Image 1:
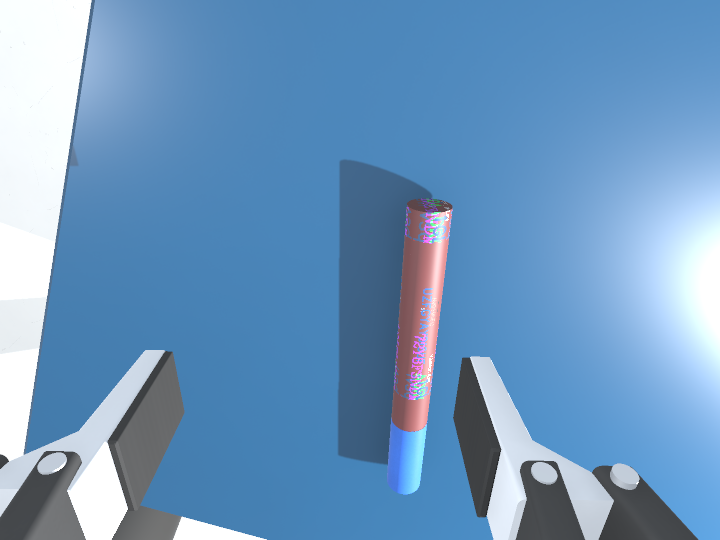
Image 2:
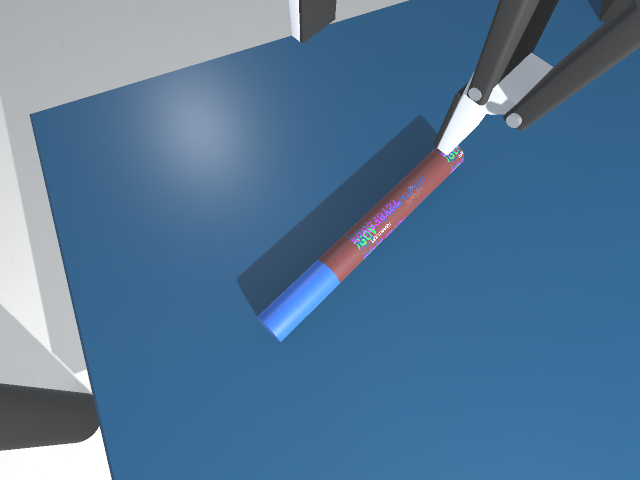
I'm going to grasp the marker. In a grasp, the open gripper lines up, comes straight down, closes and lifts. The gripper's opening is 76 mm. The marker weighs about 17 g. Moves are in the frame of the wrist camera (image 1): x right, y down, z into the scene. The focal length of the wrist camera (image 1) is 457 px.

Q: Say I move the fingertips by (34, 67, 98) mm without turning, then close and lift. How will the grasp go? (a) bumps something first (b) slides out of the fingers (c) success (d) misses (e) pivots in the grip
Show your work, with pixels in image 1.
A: Open fingertips: (328, 470) and (484, 473)
Their height above the table: 6 mm
Way in: clear.
The fingers overlap it by 10 mm from their tips.
Width at the pads: 16 mm
Once gripped, the pads press on it head-on.
Weight: about 17 g
Center of mass: (414, 365), 64 mm horizontally from the middle of where it's gripped
The pads can hold that.
Answer: c

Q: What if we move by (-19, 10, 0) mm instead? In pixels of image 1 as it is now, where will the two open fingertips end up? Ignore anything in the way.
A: (110, 418) and (387, 423)

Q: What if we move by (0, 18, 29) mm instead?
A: (213, 414) and (438, 418)

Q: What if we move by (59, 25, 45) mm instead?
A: (386, 421) and (590, 425)

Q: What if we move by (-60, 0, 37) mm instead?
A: (51, 356) and (266, 361)
